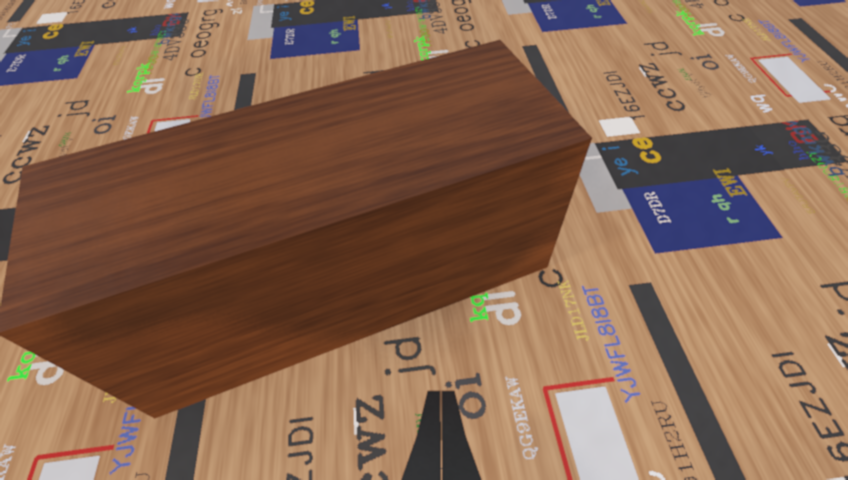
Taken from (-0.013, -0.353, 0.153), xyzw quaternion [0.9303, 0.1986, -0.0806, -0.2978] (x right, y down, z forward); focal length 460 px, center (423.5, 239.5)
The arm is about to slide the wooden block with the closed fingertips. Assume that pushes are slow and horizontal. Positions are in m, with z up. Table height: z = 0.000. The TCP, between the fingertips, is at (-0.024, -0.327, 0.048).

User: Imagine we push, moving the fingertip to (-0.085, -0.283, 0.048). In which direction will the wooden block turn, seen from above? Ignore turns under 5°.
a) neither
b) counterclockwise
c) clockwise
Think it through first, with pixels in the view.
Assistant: The push goes from (441, 415) to (316, 195).
In the view, it goes mostly up.
The center of mass is at (330, 225). Projected to the push's height, it's at (320, 196).
The push's line passes through the center of mass.
Pushing up, through the center of mass, slides it with almost no turn.
Answer: a

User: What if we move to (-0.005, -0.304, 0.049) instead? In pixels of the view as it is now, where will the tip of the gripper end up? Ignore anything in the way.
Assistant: (556, 357)

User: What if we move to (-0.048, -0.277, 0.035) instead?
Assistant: (433, 244)

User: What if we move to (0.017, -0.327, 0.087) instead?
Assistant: (730, 464)

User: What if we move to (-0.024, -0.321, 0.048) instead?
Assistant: (451, 390)

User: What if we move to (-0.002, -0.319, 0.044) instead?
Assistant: (547, 427)

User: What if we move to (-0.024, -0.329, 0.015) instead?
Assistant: (437, 457)
